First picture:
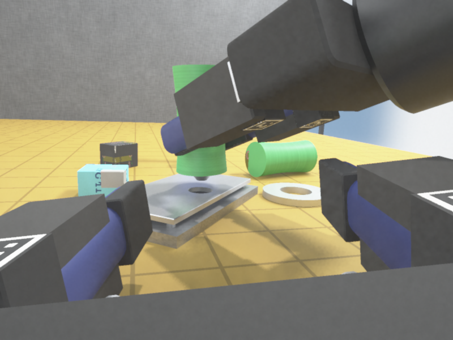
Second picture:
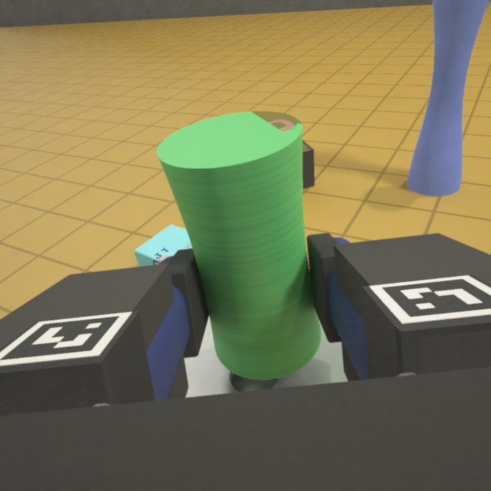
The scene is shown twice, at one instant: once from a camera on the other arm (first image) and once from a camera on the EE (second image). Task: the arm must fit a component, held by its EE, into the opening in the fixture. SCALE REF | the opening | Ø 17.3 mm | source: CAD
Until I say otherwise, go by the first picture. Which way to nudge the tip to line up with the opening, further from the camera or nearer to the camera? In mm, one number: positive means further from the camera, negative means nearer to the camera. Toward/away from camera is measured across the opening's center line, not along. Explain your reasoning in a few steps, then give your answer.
The first picture: tip at (202, 179), opening at (200, 190)
The second picture: tip at (269, 349), opening at (254, 374)
Let g be the gap along the axis, d the offset away from the first picture's camera, and s the offset to the right in the first picture
s ≈ 1.0 mm
In the first picture it looks 7.8 mm out along the axis: 0.97 g + 0.26 d = 7.8
In the second picture it looks 7.0 mm across the axis (right is positive): 0.73 d + 0.68 s = 7.0
Solving: g = 5.7 mm, d = 8.7 mm
=> -8.7
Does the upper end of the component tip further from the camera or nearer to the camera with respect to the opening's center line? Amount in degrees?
nearer, 1°
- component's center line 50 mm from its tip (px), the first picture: (200, 110)
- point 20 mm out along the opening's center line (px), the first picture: (201, 162)
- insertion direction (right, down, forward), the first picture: [-0.04, 0.98, 0.21]
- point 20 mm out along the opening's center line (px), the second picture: (247, 335)
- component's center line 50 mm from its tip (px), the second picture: (247, 232)
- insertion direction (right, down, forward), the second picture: [0.12, 0.81, 0.57]
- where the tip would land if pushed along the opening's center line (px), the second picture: (271, 359)
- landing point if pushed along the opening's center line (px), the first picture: (201, 187)
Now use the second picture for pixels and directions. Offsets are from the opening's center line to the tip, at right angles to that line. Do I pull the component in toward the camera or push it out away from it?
Pull it in toward the camera, 5.3 mm.
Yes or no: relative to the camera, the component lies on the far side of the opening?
Yes
